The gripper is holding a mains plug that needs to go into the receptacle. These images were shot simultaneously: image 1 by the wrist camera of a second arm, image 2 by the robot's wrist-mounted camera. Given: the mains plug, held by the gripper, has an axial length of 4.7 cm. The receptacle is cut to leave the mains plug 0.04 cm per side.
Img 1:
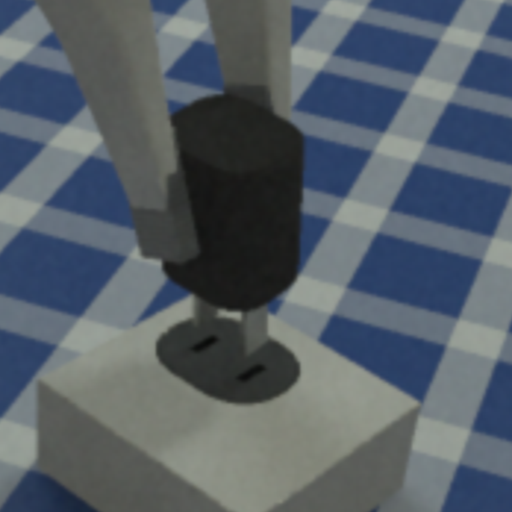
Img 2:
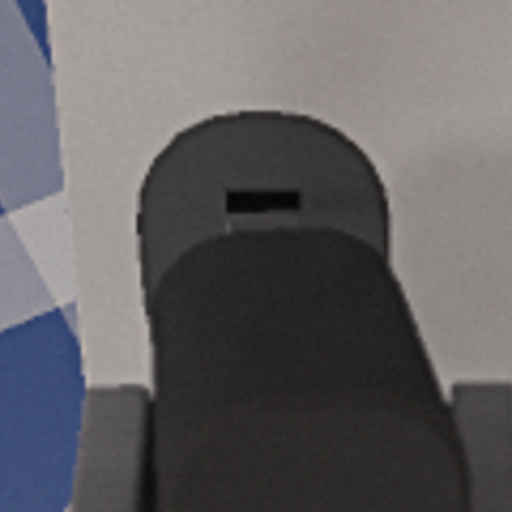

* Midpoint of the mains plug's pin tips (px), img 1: (229, 334)
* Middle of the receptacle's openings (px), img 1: (227, 358)
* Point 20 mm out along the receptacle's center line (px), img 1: (236, 275)
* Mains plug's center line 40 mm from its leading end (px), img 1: (230, 166)
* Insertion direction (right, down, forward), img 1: [-0.10, 0.75, 0.66]
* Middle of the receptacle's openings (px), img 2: (265, 263)
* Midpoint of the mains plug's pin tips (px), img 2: (263, 288)
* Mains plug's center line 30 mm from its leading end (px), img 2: (295, 440)
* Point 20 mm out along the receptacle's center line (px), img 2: (255, 352)
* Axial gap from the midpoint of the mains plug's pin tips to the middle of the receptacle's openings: 5.9 mm
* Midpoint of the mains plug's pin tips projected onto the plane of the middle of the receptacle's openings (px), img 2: (266, 263)
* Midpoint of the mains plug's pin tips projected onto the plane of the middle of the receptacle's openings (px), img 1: (227, 358)
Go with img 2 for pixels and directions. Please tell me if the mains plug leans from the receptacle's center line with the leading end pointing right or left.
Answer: Left
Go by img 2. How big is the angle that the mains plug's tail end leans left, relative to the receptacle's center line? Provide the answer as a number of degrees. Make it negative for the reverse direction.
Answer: -7
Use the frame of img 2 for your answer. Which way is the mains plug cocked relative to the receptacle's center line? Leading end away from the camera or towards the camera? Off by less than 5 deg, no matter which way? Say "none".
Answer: none
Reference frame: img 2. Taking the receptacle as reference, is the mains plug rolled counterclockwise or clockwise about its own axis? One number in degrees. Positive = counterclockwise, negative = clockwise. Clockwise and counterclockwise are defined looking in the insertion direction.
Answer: 0
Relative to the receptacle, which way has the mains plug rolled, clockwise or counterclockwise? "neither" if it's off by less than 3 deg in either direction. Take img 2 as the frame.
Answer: neither
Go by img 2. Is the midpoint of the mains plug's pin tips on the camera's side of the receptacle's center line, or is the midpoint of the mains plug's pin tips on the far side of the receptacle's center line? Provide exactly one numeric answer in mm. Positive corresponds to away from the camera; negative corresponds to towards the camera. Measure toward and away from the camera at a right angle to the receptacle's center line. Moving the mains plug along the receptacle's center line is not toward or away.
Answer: 0.1
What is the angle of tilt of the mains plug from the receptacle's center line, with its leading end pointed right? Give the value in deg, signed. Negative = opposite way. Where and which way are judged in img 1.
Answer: 4
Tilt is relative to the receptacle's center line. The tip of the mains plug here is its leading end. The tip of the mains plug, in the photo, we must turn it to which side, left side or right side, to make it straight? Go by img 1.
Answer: left
